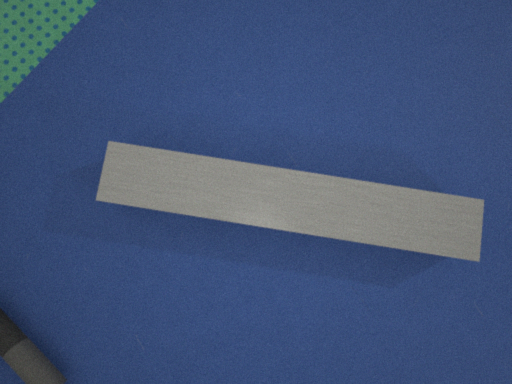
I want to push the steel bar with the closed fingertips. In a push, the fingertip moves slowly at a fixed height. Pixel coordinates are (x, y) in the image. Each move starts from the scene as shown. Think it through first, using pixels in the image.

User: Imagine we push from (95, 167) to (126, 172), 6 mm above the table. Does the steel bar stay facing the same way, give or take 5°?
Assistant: Center of mass: (287, 201)
Looking along the push, its line passes 3 mm left of the center of mass.
That leaves almost no lever to turn it.
Answer: Yes

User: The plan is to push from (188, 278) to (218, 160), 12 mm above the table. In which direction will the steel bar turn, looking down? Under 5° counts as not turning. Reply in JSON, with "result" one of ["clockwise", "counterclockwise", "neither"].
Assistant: Center of mass: (287, 201)
Looking along the push, its line passes 55 mm left of the center of mass.
Pushing on the left turns it clockwise.
Answer: {"result": "clockwise"}

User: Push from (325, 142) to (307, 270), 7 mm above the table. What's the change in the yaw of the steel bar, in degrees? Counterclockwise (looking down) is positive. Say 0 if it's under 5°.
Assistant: Center of mass: (287, 201)
Looking along the push, its line passes 22 mm left of the center of mass.
Pushing on the left turns it clockwise.
Answer: -32

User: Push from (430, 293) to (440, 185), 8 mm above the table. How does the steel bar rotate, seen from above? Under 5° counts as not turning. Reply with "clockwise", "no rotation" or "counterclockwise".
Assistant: Center of mass: (287, 201)
Looking along the push, its line passes 108 mm right of the center of mass.
Pushing on the right turns it counterclockwise.
Answer: counterclockwise

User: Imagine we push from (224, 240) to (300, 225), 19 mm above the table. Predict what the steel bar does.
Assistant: Center of mass: (287, 201)
Looking along the push, its line passes 18 mm right of the center of mass.
The fingertip meets that side 70° from head-on, so it slides along it, and the force ends up near the center of mass.
Answer: It slides along with almost no turn.
